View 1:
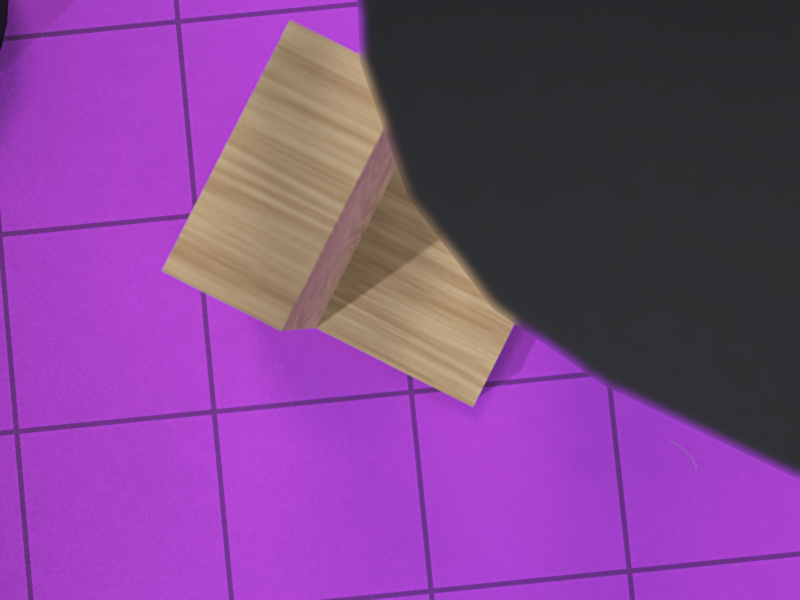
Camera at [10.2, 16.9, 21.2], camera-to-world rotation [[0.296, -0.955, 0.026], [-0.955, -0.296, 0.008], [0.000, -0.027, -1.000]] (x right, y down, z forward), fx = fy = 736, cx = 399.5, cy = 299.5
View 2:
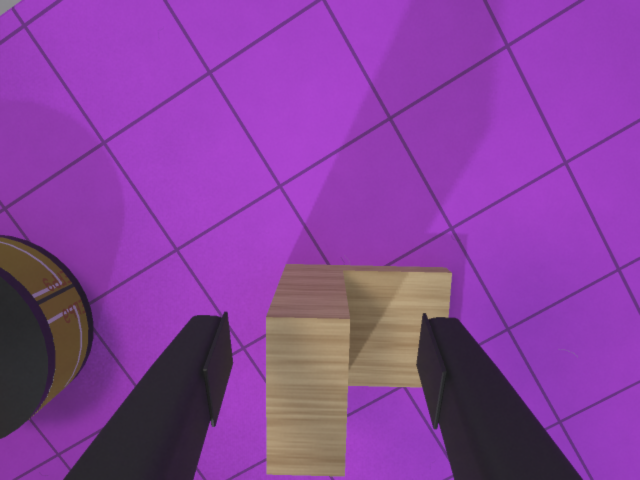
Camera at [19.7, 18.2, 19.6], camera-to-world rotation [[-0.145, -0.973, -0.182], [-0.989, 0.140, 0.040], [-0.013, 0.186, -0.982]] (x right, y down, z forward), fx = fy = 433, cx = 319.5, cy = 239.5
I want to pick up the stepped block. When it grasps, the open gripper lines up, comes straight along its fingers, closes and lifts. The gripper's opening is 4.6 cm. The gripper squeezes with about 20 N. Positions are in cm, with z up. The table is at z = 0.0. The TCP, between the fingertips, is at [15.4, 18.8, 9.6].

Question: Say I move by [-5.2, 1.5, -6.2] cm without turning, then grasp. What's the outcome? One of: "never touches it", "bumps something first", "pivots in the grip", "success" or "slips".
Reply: success

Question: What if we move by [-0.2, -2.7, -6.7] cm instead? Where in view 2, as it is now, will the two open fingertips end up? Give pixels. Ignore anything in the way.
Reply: [336, 264] and [452, 265]

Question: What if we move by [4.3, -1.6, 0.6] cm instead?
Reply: [262, 152] and [479, 153]
